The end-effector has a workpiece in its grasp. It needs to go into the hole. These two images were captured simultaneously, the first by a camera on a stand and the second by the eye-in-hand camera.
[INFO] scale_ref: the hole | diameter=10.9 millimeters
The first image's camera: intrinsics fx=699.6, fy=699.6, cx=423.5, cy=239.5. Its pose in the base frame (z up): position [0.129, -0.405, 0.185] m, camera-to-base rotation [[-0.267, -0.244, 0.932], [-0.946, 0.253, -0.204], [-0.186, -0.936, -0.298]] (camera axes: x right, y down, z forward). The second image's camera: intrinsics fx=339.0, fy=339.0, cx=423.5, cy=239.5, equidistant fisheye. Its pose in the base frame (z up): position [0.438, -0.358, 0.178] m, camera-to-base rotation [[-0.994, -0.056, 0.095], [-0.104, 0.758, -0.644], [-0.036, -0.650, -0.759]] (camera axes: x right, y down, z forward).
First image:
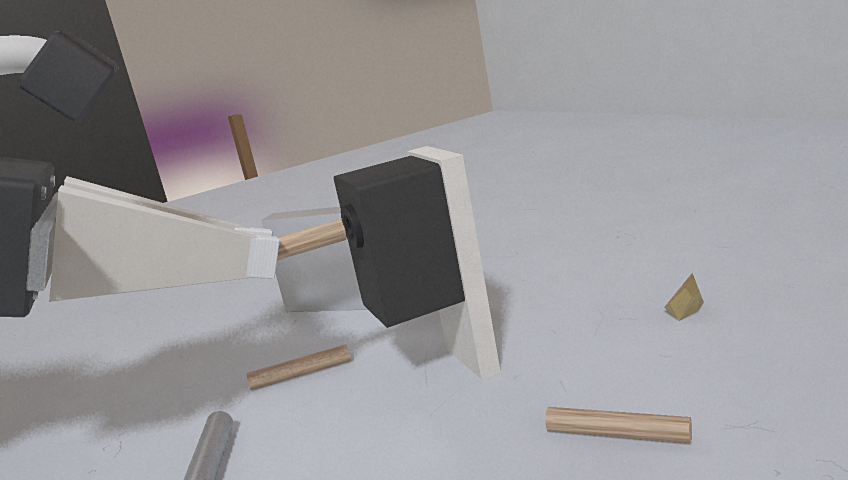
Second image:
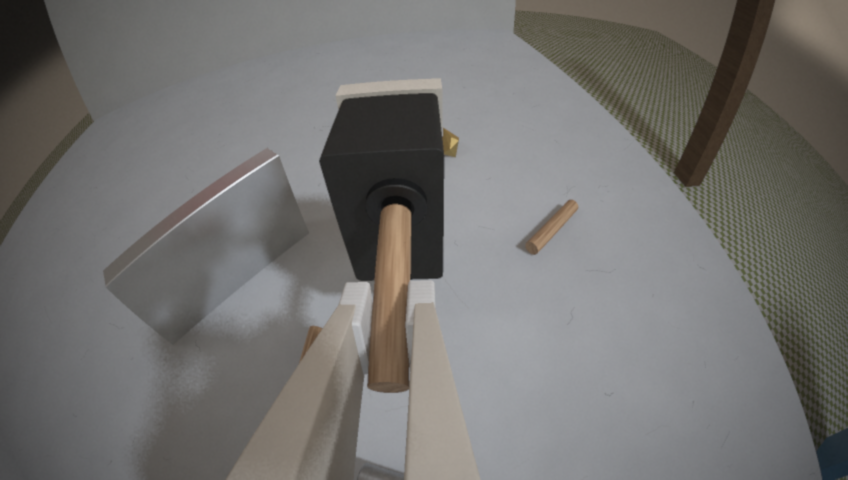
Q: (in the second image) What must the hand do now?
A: It's lined up and straight, so slide it straight in.
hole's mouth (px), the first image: x=348, y=227
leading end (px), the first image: x=342, y=229
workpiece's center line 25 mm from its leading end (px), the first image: x=293, y=244
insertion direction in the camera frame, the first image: [0.91, -0.28, 0.31]
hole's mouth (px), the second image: x=396, y=209
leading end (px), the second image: x=395, y=215
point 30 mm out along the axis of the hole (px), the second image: x=392, y=279
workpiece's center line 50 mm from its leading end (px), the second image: x=389, y=352
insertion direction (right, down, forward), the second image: [-0.01, -0.76, 0.65]
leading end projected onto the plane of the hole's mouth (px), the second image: x=396, y=209
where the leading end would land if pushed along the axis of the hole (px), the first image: x=348, y=228
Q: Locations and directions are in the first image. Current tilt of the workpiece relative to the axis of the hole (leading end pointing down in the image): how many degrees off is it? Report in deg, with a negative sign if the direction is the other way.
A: 0
